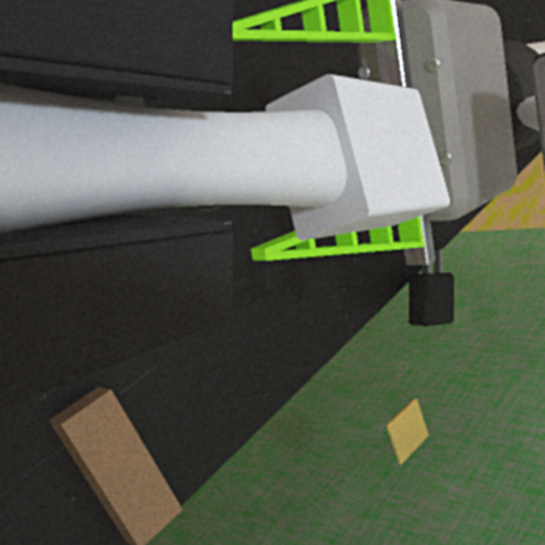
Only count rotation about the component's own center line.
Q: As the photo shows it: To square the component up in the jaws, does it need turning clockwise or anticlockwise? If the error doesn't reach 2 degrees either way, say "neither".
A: Clockwise
